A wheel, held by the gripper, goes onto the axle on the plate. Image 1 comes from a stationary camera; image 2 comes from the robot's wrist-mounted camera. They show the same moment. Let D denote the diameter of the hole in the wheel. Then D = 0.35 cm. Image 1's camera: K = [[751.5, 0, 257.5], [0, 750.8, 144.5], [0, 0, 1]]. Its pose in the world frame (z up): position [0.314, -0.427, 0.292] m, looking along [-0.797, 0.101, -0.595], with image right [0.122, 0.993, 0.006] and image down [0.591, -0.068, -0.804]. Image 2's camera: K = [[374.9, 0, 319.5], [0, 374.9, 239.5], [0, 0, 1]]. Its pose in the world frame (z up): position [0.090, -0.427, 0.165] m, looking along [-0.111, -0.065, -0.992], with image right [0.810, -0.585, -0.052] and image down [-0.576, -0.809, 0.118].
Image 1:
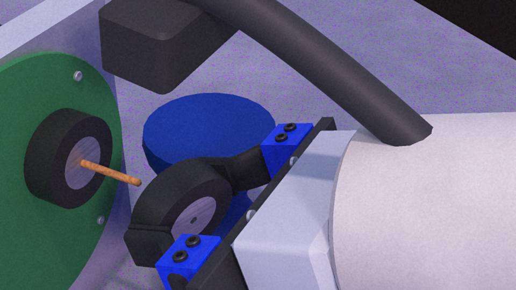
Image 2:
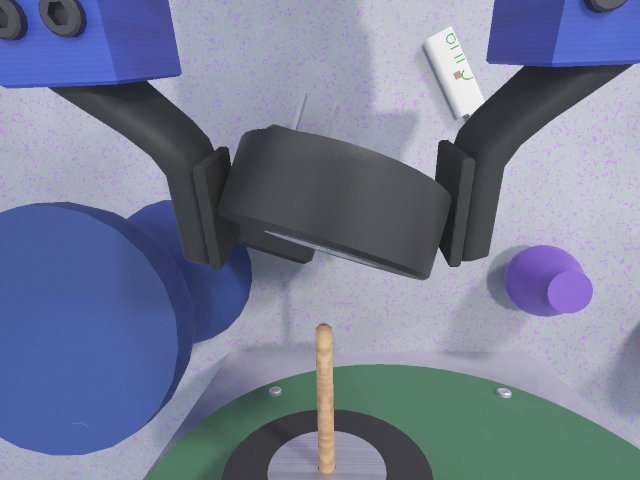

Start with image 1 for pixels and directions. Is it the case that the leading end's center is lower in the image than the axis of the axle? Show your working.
Leading end at (170, 198), axle at (140, 183)
Gap along the axis ≈ 14.1 mm
Pushed straight on, it lands at (141, 187)
Its miss has a component of 3.4 px toward the bottom of the picture
Scale that way ≈ 2.46 px/mm
Offset = 3.4 / 2.46 = 1.4 mm
Final answer: Yes
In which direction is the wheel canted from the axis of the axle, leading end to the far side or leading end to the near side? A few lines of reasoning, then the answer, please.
Leading end at (170, 198)
10 mm back along its center line: (186, 213)
If it were straight, that would be at (191, 205)
The difference has a component of 0.9 px to the near side
At about 1.07 px/mm, that's 0.9 / 1.07 = 0.8 mm
Its rear end leans asin(0.8 / 10) = 5° that way, so its leading end points to the far side
Final answer: Far side
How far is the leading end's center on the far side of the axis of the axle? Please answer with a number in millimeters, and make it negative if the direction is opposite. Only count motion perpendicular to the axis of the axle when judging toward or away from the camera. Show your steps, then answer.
Image 1: leading end at (170, 198), axle at (140, 183)
Image 2: leading end at (321, 249), axle at (323, 324)
Let g be the gap along the axis, d the offset away from image 1's camera, and s the offset downward in image 1
s ≈ 1.4 mm
In image 1 it looks 13.2 mm out along the axis: 0.87 g + 0.49 d = 13.2
In image 2 it looks -0.1 mm across the axis (right is positive): -0.66 d + 0.75 s = -0.1
Solving: g = 14.2 mm, d = 1.7 mm
Final answer: 1.7
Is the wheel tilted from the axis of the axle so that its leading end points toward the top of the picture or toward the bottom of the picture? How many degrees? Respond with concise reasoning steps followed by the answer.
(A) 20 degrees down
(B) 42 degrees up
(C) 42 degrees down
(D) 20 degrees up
Leading end at (170, 198)
10 mm back along its center line: (186, 213)
If it were straight, that would be at (191, 205)
The difference has a component of 8.8 px toward the bottom of the picture
At about 2.53 px/mm, that's 8.8 / 2.53 = 3.5 mm
Its rear end leans asin(3.5 / 10) = 20° that way, so its leading end points toward the top of the picture
Final answer: D
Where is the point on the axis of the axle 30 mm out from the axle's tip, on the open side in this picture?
(203, 206)
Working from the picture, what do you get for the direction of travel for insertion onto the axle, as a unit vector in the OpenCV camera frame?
[-0.89, -0.28, 0.37]
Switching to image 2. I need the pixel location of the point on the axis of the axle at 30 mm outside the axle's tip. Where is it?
(320, 163)
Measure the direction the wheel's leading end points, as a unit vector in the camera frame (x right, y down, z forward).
[-0.30, 0.95, -0.05]
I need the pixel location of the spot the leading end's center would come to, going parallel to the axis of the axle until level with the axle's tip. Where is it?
(322, 320)
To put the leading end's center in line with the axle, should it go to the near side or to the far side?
Near side
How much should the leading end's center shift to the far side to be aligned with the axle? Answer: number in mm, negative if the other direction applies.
-2.3
